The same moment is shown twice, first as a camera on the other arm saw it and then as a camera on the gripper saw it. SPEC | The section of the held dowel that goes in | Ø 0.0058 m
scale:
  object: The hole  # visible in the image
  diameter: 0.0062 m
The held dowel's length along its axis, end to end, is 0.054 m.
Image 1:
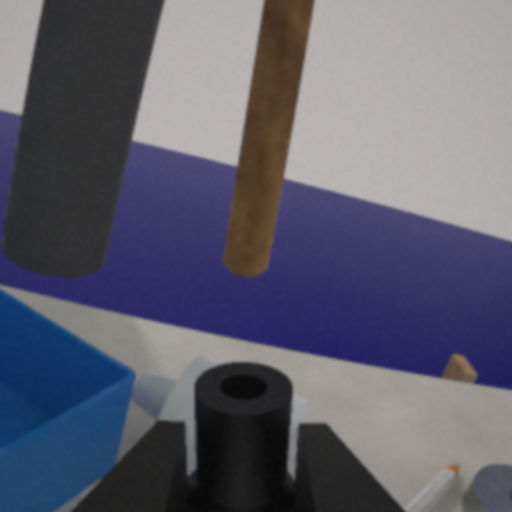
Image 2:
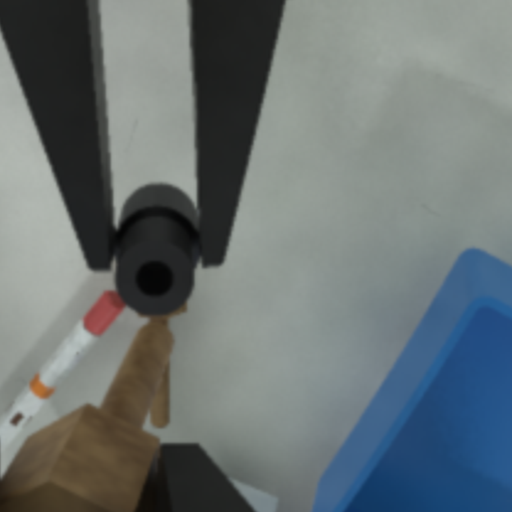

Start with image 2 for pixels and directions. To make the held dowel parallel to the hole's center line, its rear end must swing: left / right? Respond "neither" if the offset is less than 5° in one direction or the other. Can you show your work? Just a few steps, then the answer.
Leading end at (155, 338)
30 mm back along its center line: (113, 433)
If it were straight, that would be at (149, 434)
The difference has a component of 35.5 px left
At about 8.66 px/mm, that's 35.5 / 8.66 = 4.1 mm
Its rear end leans asin(4.1 / 30) = 8° that way, so its leading end points right
Answer: right
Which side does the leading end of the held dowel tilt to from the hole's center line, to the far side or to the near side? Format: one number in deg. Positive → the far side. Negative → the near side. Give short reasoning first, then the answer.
Leading end at (155, 338)
30 mm back along its center line: (113, 433)
If it were straight, that would be at (149, 434)
The difference has a component of 2.9 px to the far side
At about 7.56 px/mm, that's 2.9 / 7.56 = 0.4 mm
Its rear end leans asin(0.4 / 30) = 1° that way, so its leading end points to the near side
Answer: -1
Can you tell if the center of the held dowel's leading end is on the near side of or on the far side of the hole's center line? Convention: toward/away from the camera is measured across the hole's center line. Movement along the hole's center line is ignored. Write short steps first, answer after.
Image 2: leading end at (155, 338), hole at (154, 278)
Image 1: leading end at (243, 270), hole at (243, 386)
Let g be the gap along the axis, d the offset away from image 2's camera, and s the offset to the right in image 2
s ≈ 0.8 mm
In image 2 it looks 8.8 mm out along the axis: 0.31 g + 0.95 d - 0.01 s = 8.8
In image 1 it looks 14.8 mm out along the axis: 0.84 g + 0.54 d + 0.06 s = 14.8
Solving: g = 14.7 mm, d = 4.5 mm
Answer: far side
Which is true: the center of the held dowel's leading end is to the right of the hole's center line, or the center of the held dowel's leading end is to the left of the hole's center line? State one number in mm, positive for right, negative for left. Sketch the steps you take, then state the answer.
Leading end at (155, 338), hole at (154, 278)
Gap along the axis ≈ 14.6 mm
Pushed straight in, it lands at (157, 305)
Its miss has a component of 4.8 px right
Scale that way ≈ 6.16 px/mm
Offset = 4.8 / 6.16 = 0.8 mm
Answer: +0.8
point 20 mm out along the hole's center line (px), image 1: (246, 242)
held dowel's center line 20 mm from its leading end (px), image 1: (270, 115)
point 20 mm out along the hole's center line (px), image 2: (151, 322)
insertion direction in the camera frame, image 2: [0.09, -0.23, 0.97]
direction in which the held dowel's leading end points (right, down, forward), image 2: [0.23, -0.23, 0.95]
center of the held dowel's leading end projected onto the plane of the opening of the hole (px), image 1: (241, 368)
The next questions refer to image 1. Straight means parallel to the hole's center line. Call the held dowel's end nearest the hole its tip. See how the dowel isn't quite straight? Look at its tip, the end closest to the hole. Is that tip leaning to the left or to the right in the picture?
Left
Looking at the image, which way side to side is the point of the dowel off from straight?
Left
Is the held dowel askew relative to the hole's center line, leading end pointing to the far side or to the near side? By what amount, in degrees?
0°
